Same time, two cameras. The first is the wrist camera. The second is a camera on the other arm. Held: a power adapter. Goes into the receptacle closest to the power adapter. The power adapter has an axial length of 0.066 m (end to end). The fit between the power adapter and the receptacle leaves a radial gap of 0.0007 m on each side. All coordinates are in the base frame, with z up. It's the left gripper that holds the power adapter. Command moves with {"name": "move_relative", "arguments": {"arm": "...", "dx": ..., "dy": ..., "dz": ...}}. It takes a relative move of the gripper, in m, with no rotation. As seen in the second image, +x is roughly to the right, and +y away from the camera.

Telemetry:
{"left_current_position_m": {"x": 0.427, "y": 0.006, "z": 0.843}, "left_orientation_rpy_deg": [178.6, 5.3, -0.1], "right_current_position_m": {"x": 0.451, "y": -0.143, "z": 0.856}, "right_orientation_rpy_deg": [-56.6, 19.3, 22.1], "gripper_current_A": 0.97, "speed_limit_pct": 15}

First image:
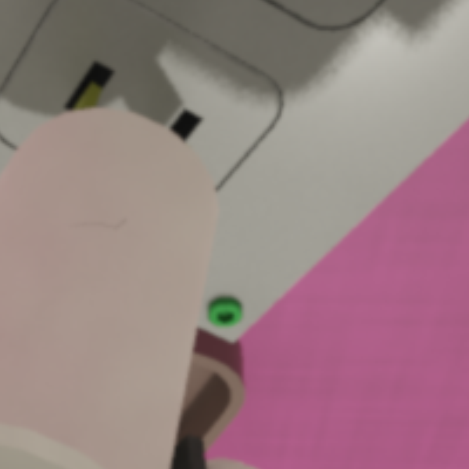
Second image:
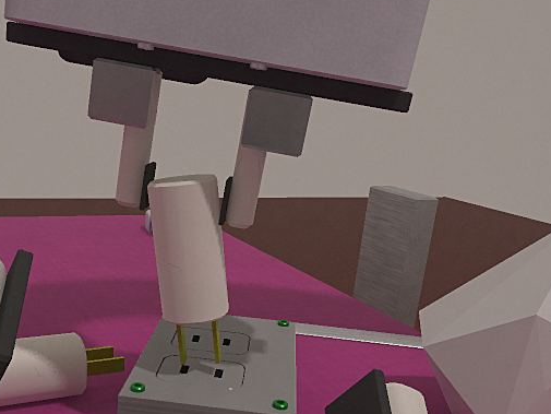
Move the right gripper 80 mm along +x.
{"name": "move_relative", "arguments": {"arm": "right", "dx": 0.080, "dy": 0.000, "dz": 0.000}}
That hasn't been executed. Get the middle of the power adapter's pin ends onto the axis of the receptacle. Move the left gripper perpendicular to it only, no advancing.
{"name": "move_relative", "arguments": {"arm": "left", "dx": 0.000, "dy": 0.000, "dz": 0.000}}
